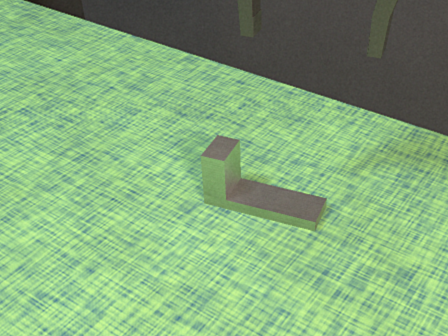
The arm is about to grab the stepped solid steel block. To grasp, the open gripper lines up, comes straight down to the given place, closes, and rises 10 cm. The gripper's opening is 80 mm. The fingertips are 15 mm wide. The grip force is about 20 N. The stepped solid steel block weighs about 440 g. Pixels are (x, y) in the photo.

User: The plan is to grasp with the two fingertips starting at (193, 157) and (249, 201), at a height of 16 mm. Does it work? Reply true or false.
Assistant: true
